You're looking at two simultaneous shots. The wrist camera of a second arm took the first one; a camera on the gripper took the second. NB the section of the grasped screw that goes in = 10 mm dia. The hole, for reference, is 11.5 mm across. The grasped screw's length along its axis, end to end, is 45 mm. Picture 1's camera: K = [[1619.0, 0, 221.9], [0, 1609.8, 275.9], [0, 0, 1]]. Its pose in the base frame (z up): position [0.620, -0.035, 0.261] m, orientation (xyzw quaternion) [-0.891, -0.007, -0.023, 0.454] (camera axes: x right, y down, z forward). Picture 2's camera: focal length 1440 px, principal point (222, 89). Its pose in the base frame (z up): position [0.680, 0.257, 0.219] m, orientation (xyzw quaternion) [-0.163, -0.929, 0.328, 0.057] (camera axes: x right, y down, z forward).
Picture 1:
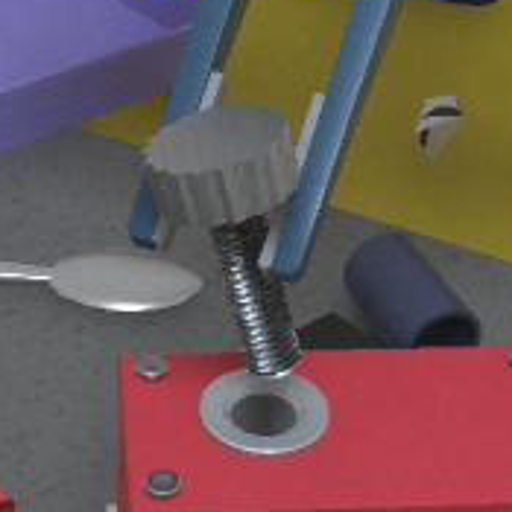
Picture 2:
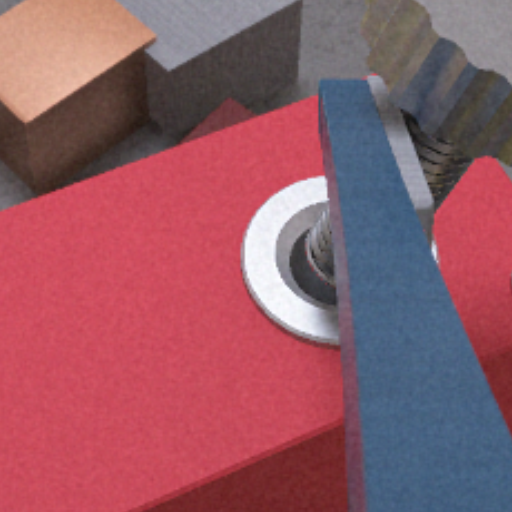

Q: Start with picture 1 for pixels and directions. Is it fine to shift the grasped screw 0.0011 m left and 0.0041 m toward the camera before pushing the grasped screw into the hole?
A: No. Swing the grasped screw's rear end 16° right and 4° toward the camera, pivoting on its bottom. Then make that move, and slide it straight in.
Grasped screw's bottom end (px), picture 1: (274, 364)
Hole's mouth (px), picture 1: (264, 407)
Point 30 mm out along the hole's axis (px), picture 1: (276, 267)
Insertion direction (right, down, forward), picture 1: [-0.05, 0.81, 0.59]
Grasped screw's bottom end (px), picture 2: (346, 256)
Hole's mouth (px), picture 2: (340, 254)
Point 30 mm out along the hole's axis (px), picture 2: (359, 90)
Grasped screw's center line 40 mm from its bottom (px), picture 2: (506, 23)
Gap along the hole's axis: 0.0064 m
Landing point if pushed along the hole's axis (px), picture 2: (342, 286)
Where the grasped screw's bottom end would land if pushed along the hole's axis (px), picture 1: (272, 392)
